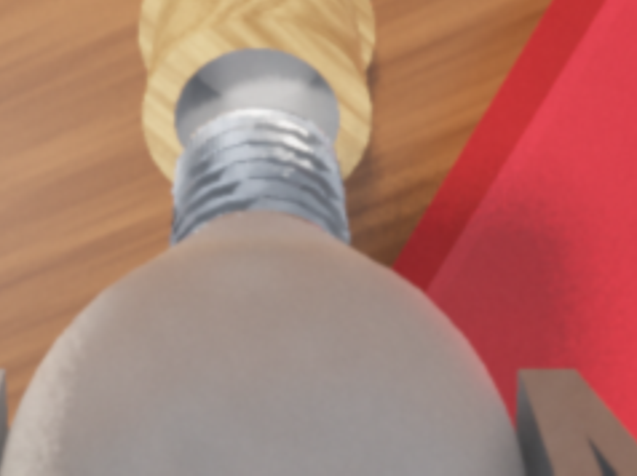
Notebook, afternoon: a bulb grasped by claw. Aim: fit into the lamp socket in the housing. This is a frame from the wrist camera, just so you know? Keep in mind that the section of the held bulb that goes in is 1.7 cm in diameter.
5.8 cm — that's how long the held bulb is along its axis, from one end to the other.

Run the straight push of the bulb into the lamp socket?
Yes. It's lined up and straight, so push it straight in.

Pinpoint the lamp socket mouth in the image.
(256, 119)

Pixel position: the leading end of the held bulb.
(258, 172)

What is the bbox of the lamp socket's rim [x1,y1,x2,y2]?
[174, 48, 339, 188]

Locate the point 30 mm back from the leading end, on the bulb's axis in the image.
(261, 410)

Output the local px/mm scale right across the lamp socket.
9.3

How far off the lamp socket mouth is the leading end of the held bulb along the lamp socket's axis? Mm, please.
9 mm

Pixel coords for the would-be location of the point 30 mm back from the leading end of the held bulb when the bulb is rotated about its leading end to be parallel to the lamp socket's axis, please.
(259, 410)

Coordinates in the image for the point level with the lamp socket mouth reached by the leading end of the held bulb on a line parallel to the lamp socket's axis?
(258, 120)
